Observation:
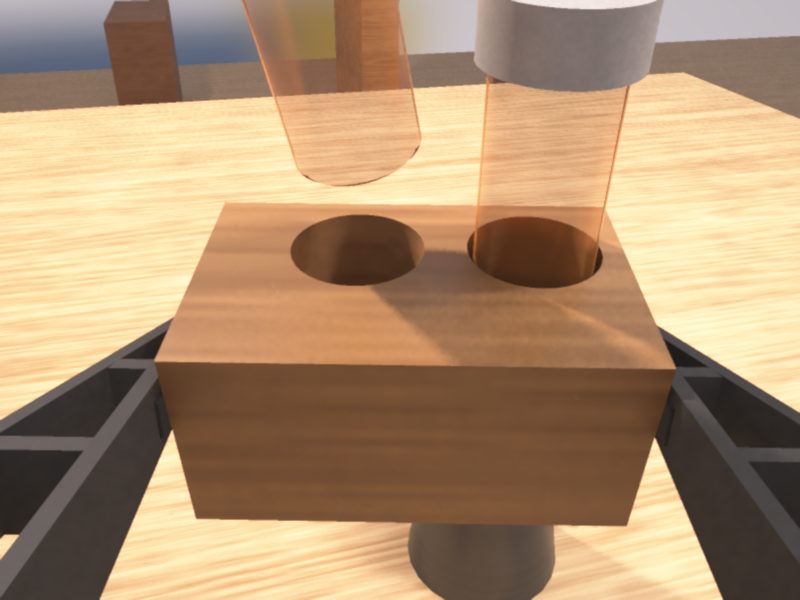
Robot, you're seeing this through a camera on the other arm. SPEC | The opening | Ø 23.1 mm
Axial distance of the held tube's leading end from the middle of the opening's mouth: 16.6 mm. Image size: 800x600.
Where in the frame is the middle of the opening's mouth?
(357, 247)

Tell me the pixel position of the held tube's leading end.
(359, 152)

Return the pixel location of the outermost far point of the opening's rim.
(356, 214)

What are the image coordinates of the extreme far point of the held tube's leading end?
(356, 123)

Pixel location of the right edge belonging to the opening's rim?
(424, 245)

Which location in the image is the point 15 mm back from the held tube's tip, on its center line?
(337, 65)

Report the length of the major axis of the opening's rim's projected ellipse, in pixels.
134

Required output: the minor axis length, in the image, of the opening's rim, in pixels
71

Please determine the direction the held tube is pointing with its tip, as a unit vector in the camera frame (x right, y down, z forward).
[0.17, 0.71, 0.68]

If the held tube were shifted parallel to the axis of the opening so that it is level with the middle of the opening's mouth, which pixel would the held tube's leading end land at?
(361, 240)

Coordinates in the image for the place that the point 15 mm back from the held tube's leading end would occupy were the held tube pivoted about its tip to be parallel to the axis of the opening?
(356, 58)

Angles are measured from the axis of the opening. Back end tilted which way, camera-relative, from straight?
Toward the camera.

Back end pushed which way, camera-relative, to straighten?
Away from the camera.

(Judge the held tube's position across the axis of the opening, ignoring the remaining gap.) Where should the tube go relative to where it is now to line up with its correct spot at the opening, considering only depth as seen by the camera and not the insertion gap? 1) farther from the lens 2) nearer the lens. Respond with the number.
2

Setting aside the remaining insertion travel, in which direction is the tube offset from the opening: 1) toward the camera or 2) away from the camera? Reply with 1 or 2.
2

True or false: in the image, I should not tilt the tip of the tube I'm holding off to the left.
False
